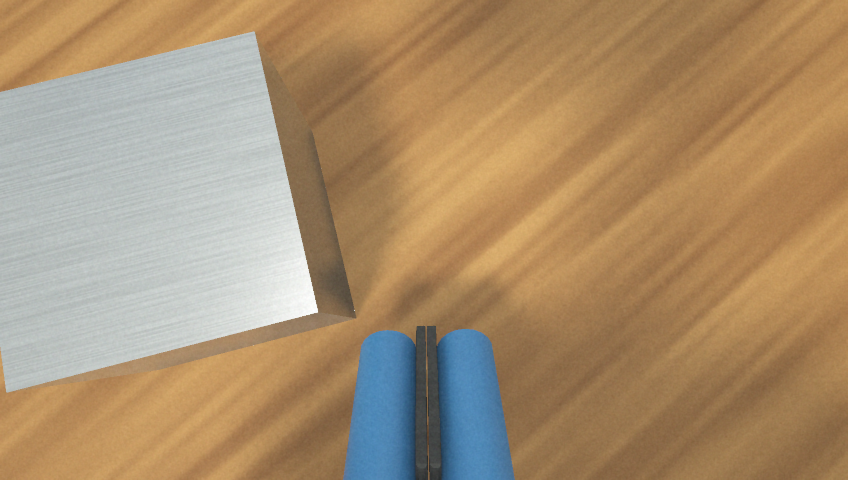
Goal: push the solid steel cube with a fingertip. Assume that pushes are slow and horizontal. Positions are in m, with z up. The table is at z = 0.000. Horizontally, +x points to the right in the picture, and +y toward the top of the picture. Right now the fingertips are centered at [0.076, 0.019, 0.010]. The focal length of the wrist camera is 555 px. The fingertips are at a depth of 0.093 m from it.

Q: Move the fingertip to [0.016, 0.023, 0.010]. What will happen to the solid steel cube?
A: It slides, and turns clockwise by about 15° (seen from above).
